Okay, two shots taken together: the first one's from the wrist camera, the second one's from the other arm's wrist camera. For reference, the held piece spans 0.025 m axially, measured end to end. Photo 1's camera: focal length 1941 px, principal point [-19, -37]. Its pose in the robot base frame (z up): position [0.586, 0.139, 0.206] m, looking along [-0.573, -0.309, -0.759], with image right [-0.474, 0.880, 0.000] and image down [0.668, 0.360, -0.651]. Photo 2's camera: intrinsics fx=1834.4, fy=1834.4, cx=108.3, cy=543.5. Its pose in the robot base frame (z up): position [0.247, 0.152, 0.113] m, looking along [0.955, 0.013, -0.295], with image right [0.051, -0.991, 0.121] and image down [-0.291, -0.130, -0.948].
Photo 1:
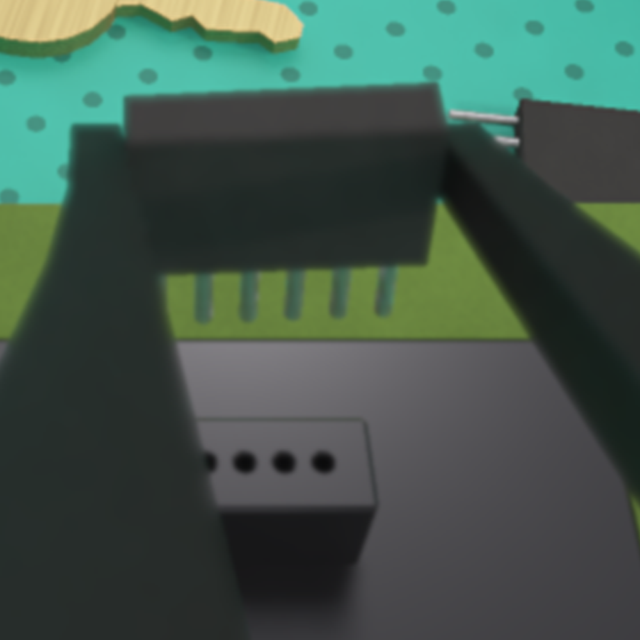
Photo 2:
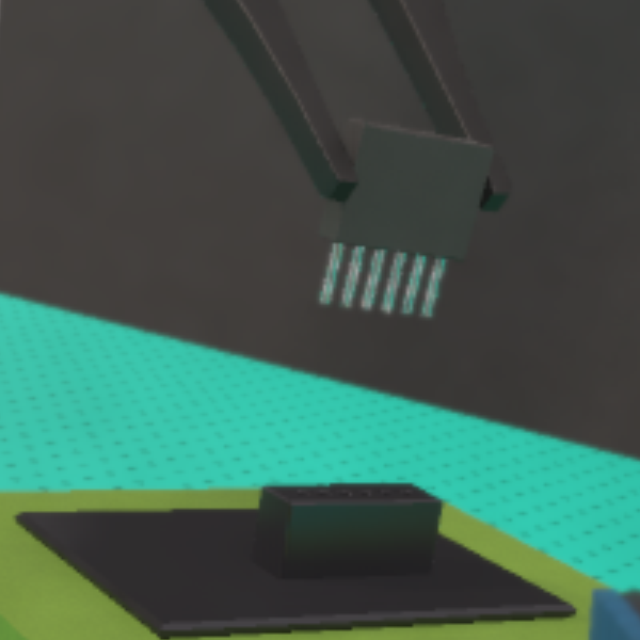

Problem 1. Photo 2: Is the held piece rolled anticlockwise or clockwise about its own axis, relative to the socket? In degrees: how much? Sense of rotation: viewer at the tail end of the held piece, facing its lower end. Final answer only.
0°
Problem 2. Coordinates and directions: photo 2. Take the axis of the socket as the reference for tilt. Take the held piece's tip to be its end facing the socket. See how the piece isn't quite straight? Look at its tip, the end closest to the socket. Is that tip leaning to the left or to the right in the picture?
Left
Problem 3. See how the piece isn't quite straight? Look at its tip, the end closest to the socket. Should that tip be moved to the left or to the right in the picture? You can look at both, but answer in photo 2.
Right
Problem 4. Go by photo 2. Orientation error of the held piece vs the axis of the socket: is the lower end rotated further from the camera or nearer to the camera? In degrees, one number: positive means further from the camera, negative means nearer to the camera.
0
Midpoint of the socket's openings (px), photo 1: [225, 462]
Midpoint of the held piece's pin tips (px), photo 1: [270, 314]
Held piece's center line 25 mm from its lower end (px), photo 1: [283, 111]
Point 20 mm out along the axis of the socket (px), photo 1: [248, 350]
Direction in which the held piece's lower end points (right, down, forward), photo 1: [0.07, 0.69, 0.72]
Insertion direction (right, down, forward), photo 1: [0.00, 0.65, 0.76]
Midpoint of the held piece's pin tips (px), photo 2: [376, 309]
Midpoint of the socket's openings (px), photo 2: [353, 492]
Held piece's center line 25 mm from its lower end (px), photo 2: [422, 132]
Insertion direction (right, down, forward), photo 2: [-0.12, 0.95, 0.30]
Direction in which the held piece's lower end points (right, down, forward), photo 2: [-0.21, 0.93, 0.31]
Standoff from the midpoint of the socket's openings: 26.8 mm
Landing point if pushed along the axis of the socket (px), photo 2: [345, 490]
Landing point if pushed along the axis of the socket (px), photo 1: [236, 469]
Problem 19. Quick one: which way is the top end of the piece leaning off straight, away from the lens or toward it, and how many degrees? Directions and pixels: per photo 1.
Away from the lens, 2°
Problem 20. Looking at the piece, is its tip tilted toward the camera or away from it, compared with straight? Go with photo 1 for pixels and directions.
toward
